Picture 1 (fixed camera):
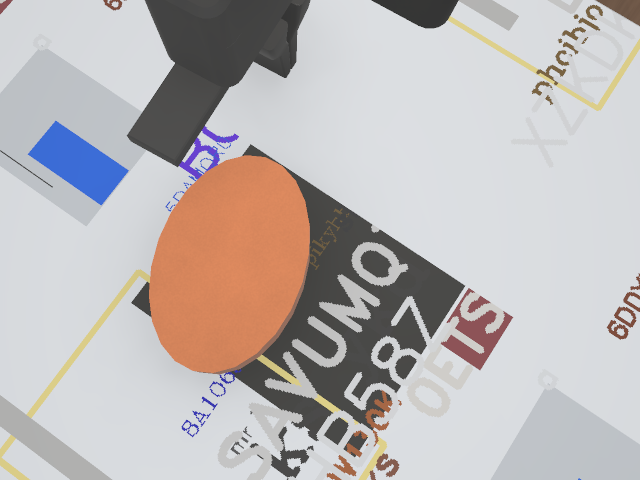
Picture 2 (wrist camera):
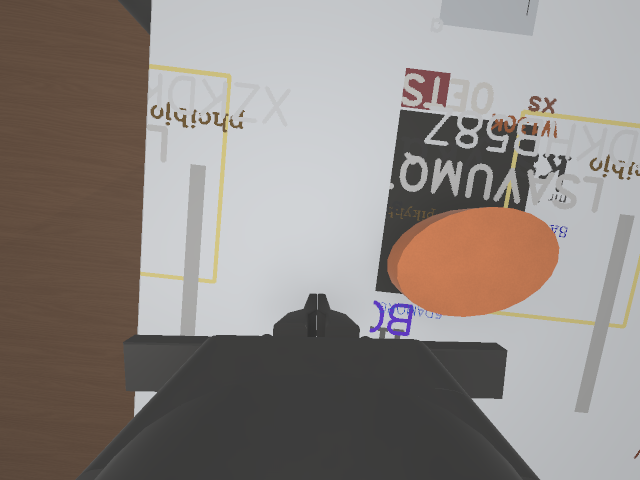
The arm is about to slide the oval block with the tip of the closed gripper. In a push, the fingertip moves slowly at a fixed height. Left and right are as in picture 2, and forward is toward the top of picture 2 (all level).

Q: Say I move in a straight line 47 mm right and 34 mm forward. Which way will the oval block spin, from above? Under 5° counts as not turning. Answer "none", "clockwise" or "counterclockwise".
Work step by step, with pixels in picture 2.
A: The push goes from (316, 313) to (403, 254).
In picture 2, it goes mostly right.
The center of mass is at (467, 260).
The push's line passes above the center of mass.
Pushing right, above the center of mass, turns it clockwise.
Answer: clockwise
